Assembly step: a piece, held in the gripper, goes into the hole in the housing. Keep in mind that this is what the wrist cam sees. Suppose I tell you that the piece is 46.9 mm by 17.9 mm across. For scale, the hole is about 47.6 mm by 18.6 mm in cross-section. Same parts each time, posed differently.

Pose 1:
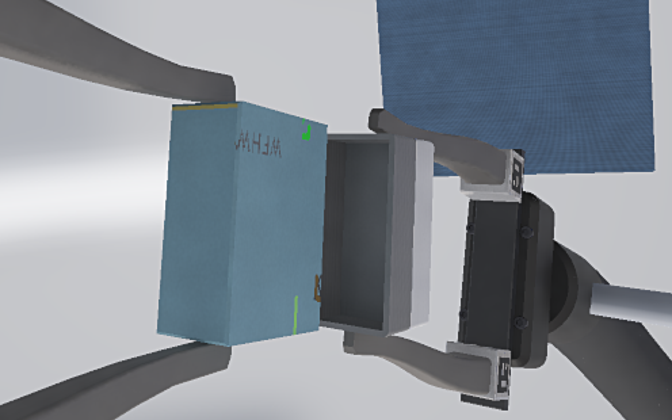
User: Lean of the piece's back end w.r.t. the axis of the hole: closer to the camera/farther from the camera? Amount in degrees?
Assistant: 1 degree closer
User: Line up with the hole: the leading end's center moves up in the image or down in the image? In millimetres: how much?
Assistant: 2 mm down

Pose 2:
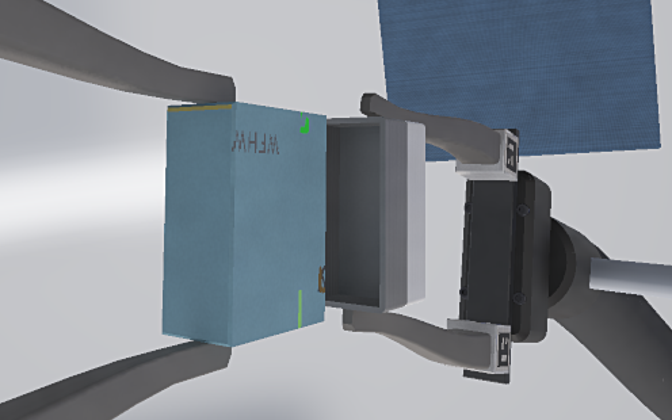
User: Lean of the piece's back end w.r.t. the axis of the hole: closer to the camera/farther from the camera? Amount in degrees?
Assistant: 0 degrees
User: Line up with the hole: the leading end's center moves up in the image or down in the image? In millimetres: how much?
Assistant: 0 mm

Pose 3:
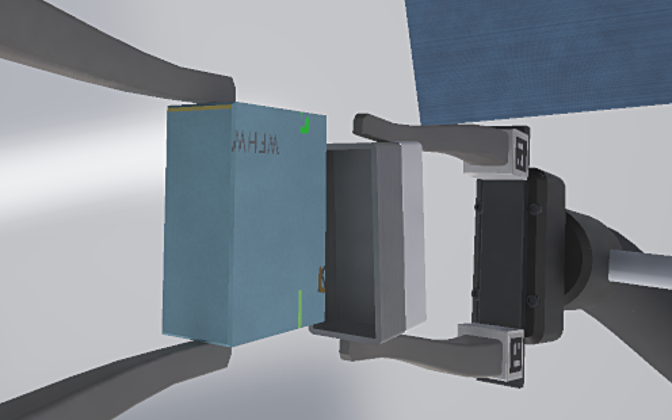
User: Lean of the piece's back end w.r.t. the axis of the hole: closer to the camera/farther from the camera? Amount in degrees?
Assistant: 3 degrees closer
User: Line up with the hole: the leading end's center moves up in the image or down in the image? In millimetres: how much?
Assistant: 8 mm down

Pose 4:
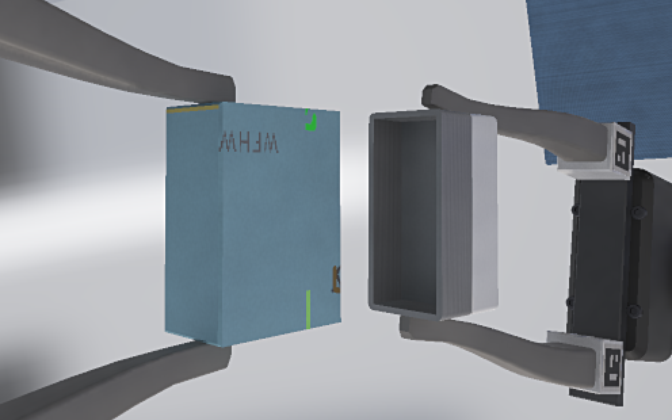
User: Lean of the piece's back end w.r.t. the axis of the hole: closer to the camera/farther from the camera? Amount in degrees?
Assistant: 0 degrees
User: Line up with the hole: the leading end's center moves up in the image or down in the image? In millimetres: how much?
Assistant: 0 mm
